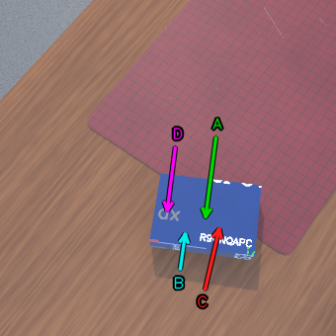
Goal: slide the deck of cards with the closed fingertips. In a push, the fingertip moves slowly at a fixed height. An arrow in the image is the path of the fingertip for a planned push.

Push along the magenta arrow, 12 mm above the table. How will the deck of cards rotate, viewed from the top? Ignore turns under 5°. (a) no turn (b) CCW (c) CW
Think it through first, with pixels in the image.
The push goes from [175, 147] to [167, 210].
In the image, it goes mostly down.
The center of mass is at [205, 216].
The push's line passes left of the center of mass.
Pushing down, left of the center of mass, turns it counterclockwise.
Answer: b
